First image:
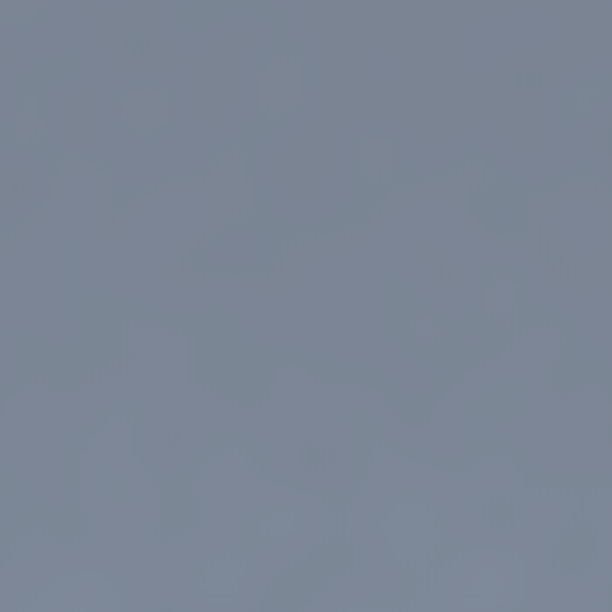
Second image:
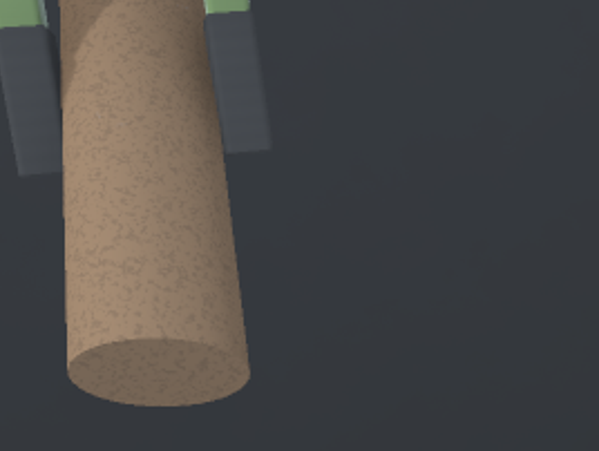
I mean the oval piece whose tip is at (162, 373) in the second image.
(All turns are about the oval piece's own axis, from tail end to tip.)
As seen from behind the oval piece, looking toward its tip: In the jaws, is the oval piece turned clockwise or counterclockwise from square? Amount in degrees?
27.3° counterclockwise
